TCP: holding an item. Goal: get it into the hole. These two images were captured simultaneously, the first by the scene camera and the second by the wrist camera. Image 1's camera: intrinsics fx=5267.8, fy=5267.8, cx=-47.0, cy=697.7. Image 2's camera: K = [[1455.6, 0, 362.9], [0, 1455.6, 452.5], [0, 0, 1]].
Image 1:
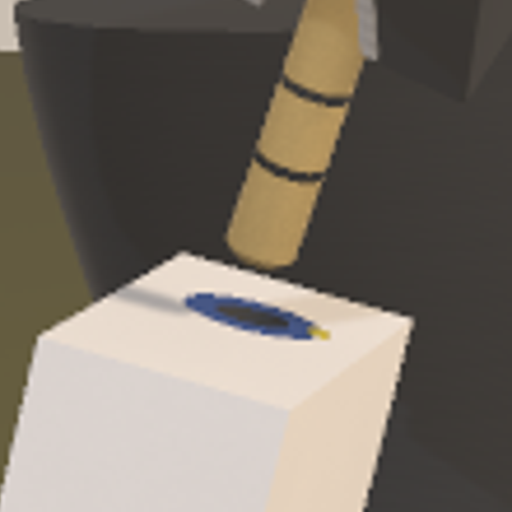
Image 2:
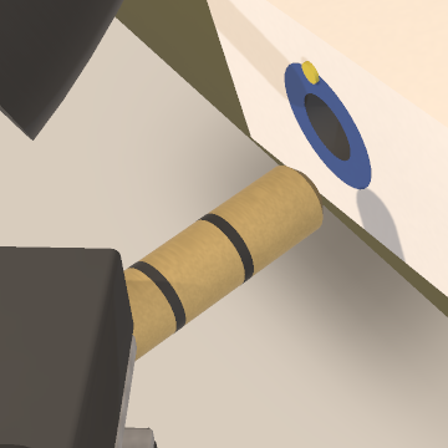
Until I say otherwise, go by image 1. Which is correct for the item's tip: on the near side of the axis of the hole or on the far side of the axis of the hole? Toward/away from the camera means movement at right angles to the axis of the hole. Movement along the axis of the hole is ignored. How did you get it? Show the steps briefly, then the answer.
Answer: Image 1: leading end at (257, 256), hole at (252, 316)
Image 2: leading end at (304, 192), hole at (327, 127)
Let g be the gap along the axis, d the offset away from image 1's camera, and s the offset to the right in image 1
s ≈ -0.8 mm
In image 1 it looks 5.2 mm out along the axis: 0.98 g + 0.21 d = 5.2
In image 2 it looks 3.6 mm across the axis (down is positive): -0.5 d - 0.86 s = 3.6
Solving: g = 6.6 mm, d = -5.8 mm
=> near side
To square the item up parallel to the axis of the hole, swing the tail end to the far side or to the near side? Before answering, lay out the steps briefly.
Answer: If it were straight, the item would be seen about 78° from end-on
It's seen about 68° from end-on
Its tail end leans 78 - 68 = 10° to the near side, so its leading end points to the far side
=> far side
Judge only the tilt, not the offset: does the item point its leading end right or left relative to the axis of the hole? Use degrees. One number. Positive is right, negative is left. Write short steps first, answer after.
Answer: Leading end at (257, 256)
20 mm back along its center line: (327, 53)
If it were straight, that would be at (311, 37)
The difference has a component of 18.9 px right
At about 11.55 px/mm, that's 18.9 / 11.55 = 1.6 mm
Its tail end leans asin(1.6 / 20) = 5° that way, so its leading end points left
=> -5
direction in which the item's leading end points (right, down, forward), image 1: [-0.27, 0.84, 0.47]
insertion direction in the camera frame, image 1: [-0.22, 0.93, 0.29]
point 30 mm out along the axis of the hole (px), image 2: (44, 309)
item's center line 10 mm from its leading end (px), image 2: (218, 253)
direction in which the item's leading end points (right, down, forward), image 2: [0.69, -0.58, 0.43]
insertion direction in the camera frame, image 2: [0.79, -0.57, 0.24]
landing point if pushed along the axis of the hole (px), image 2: (364, 153)
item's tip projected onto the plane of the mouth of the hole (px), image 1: (240, 327)
